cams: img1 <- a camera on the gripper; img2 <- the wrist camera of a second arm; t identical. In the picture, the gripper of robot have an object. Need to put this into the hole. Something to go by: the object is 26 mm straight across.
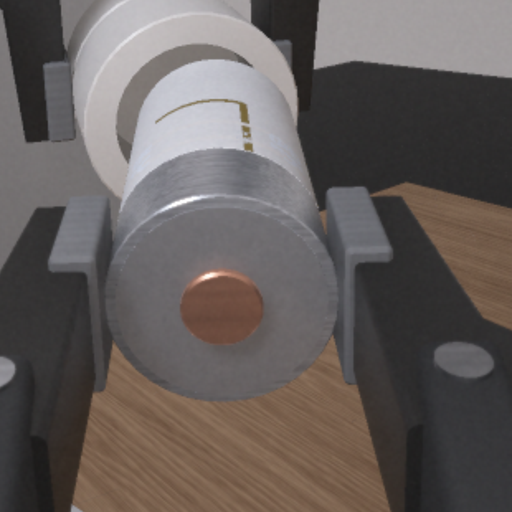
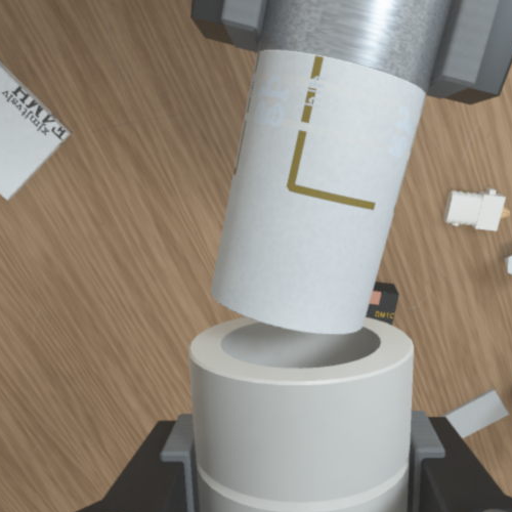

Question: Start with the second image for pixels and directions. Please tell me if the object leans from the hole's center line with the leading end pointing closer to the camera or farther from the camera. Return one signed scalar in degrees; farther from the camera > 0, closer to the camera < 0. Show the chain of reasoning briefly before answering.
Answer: If it were straight, the object would be seen about 75° from end-on
It's seen about 75° from end-on
Its back end leans 75 - 75 = 0°
Answer: 0
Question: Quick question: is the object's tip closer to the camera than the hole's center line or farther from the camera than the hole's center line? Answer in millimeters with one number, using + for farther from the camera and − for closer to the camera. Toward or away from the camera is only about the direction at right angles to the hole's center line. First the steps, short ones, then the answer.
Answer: The second image: leading end at (287, 307), hole at (300, 339)
The first image: leading end at (215, 134), hole at (194, 120)
Let g be the gap along the axis, d the offset away from the second image's camera, and s the offset to the right in the second image
s ≈ -2.2 mm
In the second image it looks 5.4 mm out along the axis: 0.95 g + 0.31 d = 5.4
In the first image it looks 3.8 mm out along the axis: 0.42 g + 0.8 d - 0.44 s = 3.8
Solving: g = 5.5 mm, d = 0.7 mm
Answer: 0.7
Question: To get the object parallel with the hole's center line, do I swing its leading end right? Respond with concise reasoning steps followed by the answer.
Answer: Leading end at (287, 307)
30 mm back along its center line: (330, 123)
If it were straight, that would be at (283, 118)
The difference has a component of 46.9 px right
At about 6.5 px/mm, that's 46.9 / 6.5 = 7.2 mm
Its back end leans asin(7.2 / 30) = 14° that way, so its leading end points left
Answer: yes
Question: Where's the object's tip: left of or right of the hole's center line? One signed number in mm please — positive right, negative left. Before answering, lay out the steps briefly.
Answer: Leading end at (287, 307), hole at (300, 339)
Gap along the axis ≈ 5.5 mm
Pushed straight in, it lands at (287, 338)
Its miss has a component of 13.0 px left
Scale that way ≈ 5.89 px/mm
Offset = 13.0 / 5.89 = 2.2 mm
Answer: -2.2
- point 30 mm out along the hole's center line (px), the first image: (245, 195)
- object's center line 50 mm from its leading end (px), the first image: (221, 304)
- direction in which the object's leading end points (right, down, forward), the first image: [0.01, -0.28, 0.96]
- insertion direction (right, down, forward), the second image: [0.02, 0.97, 0.25]
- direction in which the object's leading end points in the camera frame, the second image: [-0.23, 0.94, 0.25]
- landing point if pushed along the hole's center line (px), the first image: (207, 122)
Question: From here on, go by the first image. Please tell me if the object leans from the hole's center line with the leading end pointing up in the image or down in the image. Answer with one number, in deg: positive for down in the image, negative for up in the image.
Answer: 0
